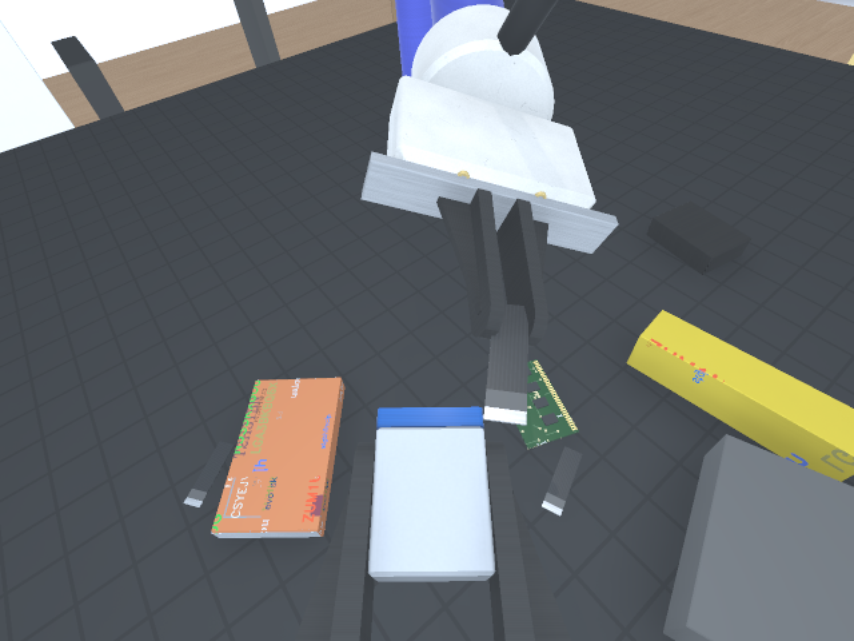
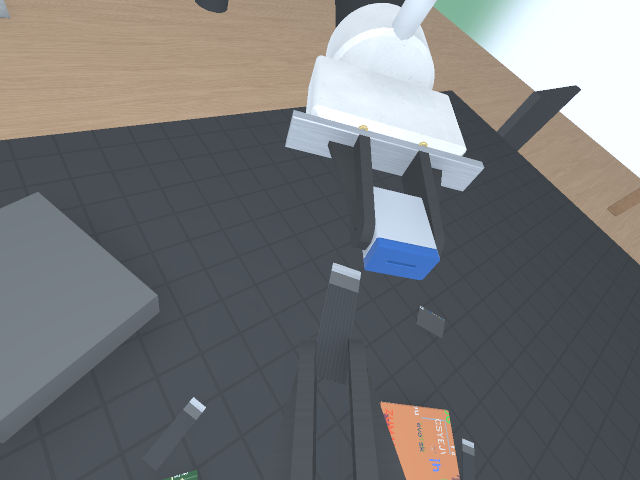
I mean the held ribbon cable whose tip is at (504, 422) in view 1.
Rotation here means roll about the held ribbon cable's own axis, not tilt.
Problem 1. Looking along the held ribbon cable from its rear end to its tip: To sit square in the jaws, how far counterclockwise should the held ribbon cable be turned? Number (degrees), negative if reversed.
19
